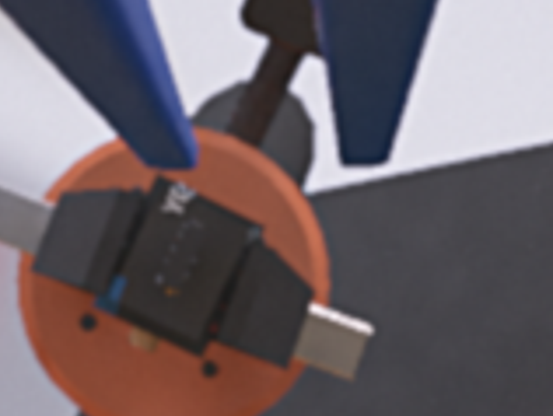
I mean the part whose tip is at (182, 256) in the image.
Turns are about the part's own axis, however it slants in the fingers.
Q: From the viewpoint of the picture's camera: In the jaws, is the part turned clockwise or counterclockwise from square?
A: clockwise
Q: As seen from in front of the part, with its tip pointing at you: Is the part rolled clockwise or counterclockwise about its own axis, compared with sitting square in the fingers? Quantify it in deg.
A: 5 deg clockwise
